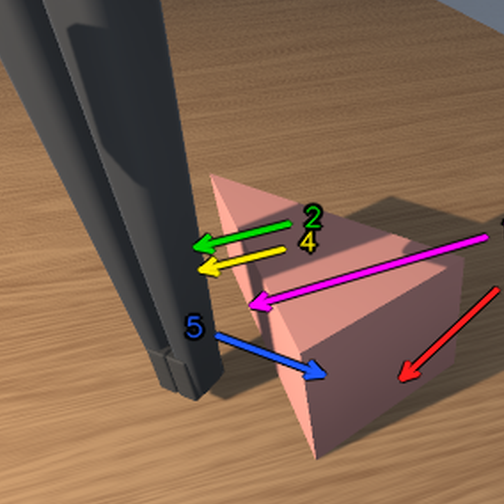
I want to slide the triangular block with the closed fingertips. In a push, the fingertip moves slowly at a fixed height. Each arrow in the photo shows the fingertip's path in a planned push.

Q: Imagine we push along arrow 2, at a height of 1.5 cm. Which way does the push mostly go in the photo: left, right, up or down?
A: left

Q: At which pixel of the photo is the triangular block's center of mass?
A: (321, 303)

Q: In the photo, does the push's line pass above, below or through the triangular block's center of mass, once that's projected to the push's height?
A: Above it

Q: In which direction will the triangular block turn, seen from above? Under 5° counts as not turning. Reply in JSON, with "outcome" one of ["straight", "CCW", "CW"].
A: {"outcome": "CCW"}
